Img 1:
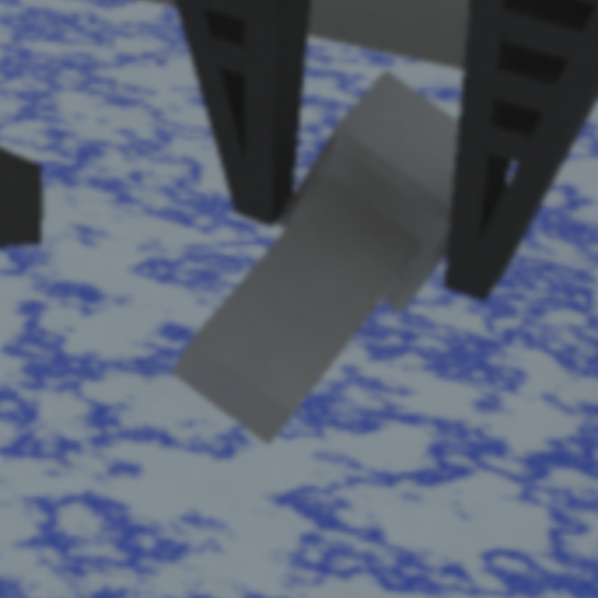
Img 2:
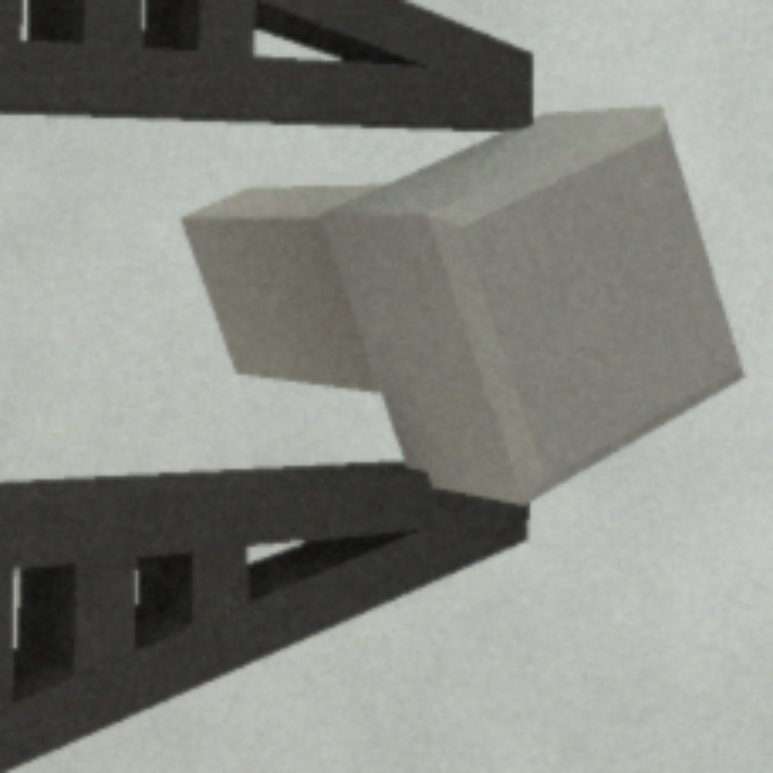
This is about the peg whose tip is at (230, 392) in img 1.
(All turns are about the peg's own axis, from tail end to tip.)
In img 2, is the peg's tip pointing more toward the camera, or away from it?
away

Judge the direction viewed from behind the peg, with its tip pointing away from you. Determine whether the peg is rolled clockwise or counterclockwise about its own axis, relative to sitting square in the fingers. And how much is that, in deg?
22° counterclockwise

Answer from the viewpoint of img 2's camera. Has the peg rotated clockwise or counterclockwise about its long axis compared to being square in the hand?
counterclockwise

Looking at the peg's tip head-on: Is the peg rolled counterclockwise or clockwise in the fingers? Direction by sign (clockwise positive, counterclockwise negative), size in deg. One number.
22

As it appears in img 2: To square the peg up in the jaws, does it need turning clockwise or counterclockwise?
clockwise
